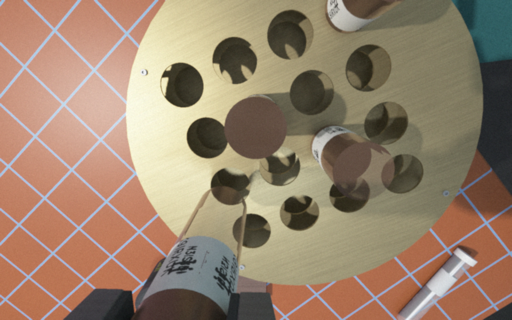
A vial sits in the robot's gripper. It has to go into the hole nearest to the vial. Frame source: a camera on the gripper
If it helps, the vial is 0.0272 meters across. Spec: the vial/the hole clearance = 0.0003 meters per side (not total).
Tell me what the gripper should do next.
It's lined up and straight, so slide it straight in.
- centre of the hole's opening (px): (230, 186)
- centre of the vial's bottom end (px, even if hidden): (222, 208)
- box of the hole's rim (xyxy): [210, 167, 250, 205]
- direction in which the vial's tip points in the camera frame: [0.02, -0.25, 0.97]
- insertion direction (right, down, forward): [0.03, -0.25, 0.97]
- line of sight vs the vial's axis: 25°
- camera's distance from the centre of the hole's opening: 19.1 cm
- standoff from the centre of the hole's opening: 35 mm
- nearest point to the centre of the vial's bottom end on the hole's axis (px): (222, 208)
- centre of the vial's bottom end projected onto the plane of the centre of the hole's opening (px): (230, 186)
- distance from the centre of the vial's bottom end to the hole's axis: 0 mm
